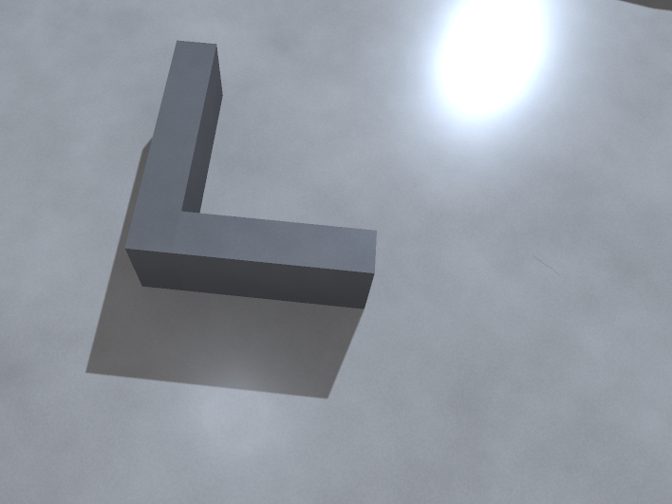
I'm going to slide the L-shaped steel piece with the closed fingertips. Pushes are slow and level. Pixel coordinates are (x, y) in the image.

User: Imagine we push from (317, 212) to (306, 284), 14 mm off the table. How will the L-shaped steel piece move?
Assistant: It slides, and turns clockwise by about 20° (seen from above).
